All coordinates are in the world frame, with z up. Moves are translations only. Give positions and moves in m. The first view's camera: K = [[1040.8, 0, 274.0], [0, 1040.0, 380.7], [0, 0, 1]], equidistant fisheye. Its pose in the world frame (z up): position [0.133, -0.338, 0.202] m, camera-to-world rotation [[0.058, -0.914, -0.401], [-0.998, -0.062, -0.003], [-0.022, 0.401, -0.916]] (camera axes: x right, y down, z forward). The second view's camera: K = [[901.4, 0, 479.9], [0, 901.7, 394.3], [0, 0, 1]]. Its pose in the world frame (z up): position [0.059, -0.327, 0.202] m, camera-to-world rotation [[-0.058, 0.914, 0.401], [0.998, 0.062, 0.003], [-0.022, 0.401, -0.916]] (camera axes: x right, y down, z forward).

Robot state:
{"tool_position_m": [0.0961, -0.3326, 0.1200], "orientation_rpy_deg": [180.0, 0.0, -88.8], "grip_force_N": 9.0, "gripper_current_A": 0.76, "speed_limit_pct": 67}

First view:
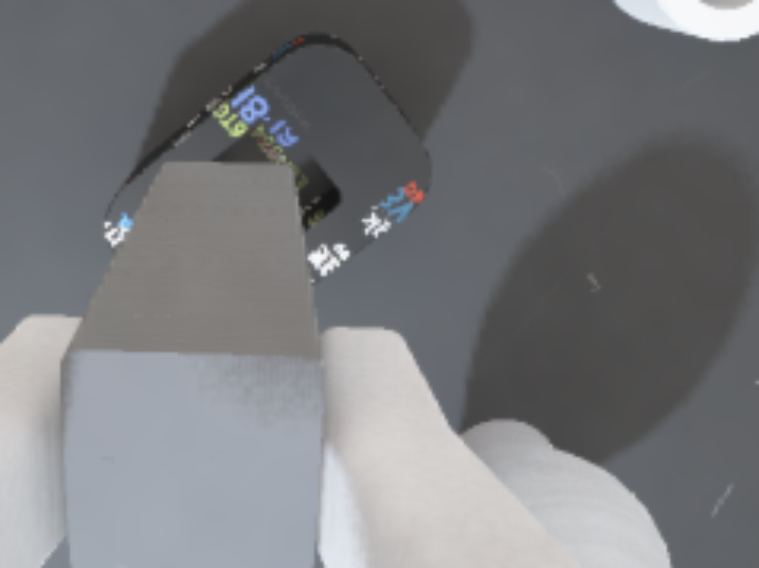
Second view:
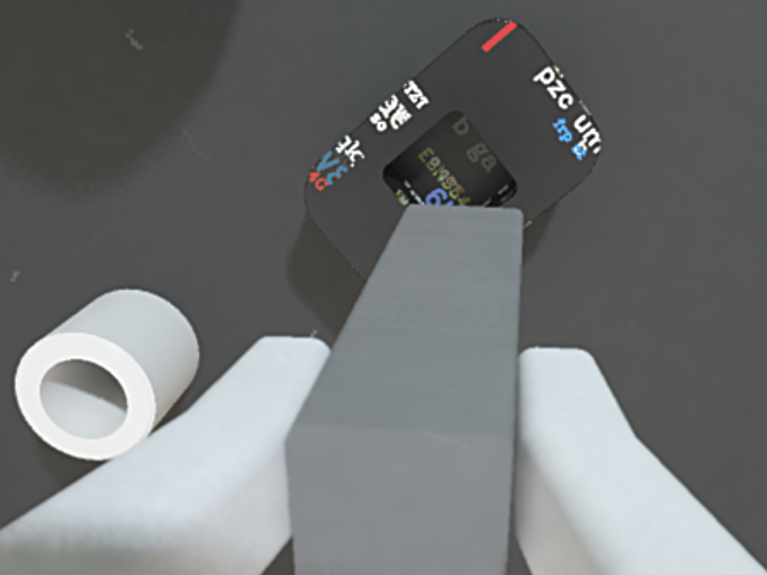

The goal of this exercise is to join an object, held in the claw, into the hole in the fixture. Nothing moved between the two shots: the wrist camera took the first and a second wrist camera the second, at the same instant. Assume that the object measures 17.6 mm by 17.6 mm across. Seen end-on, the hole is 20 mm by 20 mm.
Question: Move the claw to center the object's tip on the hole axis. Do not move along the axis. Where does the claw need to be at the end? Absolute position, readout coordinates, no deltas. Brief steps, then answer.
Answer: Now at [0.0961, -0.3326, 0.1200]
Move by [-0.0045, -0.0044, 0.0000]
x: 0.0961 - 0.0045 = 0.0916
y: -0.3326 - 0.0044 = -0.3370
z: 0.1200 + 0.0000 = 0.1200
Answer: [0.0916, -0.3370, 0.1200]

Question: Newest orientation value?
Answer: [180.0, 0.0, -88.8]

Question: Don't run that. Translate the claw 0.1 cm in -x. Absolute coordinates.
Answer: [0.0951, -0.3326, 0.1200]
